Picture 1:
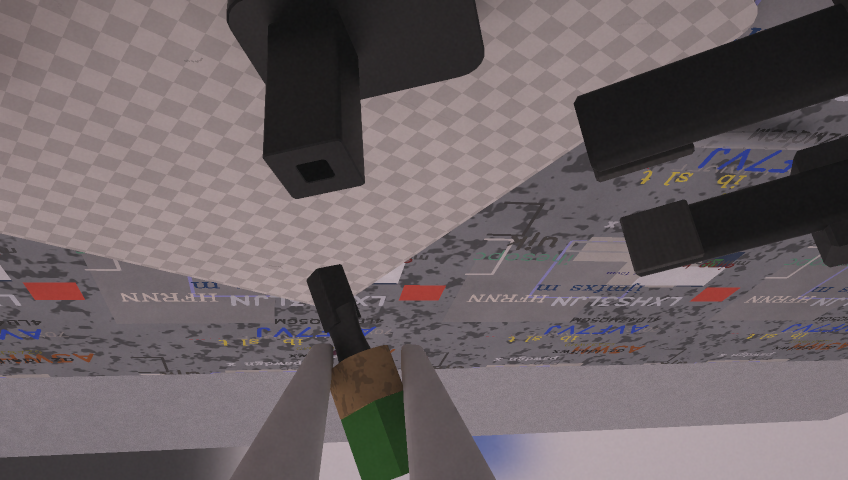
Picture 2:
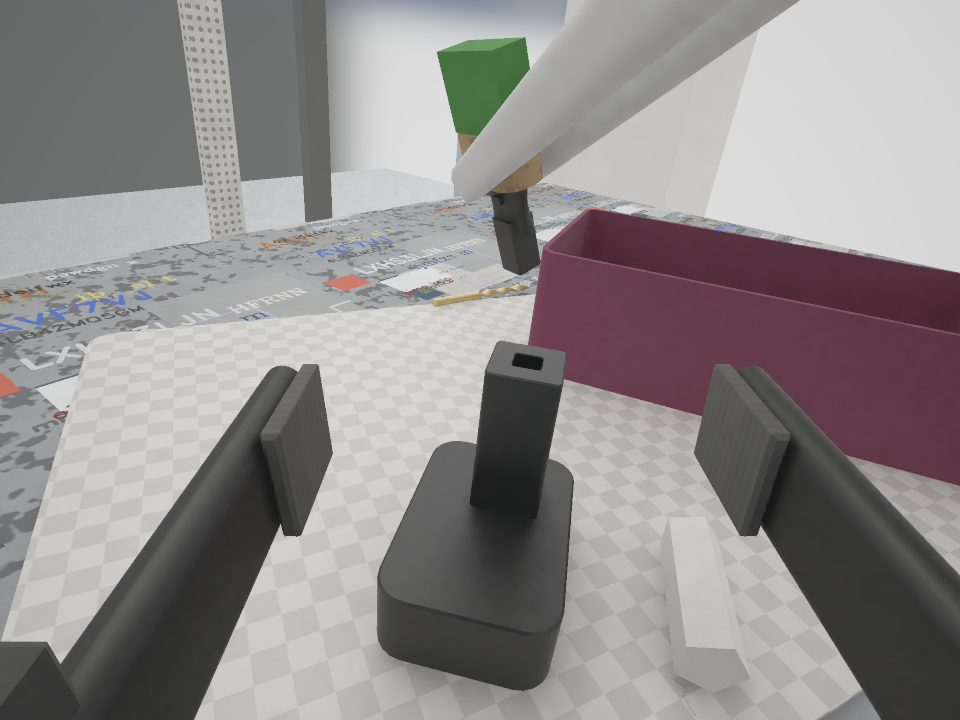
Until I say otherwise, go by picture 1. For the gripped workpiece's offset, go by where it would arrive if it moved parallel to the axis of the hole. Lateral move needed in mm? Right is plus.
-1.5 mm

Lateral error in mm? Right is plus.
1.5 mm

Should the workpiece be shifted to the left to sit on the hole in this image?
Yes

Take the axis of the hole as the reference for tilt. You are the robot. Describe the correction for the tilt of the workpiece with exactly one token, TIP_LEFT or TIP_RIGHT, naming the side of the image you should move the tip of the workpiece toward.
TIP_RIGHT

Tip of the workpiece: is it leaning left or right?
Left.

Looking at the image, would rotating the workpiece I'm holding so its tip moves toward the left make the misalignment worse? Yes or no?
Yes

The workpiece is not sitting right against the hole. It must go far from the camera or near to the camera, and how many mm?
Near to the camera, by 4.8 mm.

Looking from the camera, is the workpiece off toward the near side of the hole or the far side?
Far side

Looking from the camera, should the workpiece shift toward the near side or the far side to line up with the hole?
Near side

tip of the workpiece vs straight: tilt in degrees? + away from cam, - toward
-10.2°

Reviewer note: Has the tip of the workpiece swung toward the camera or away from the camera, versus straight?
The tip has swung 10.2° toward the camera.
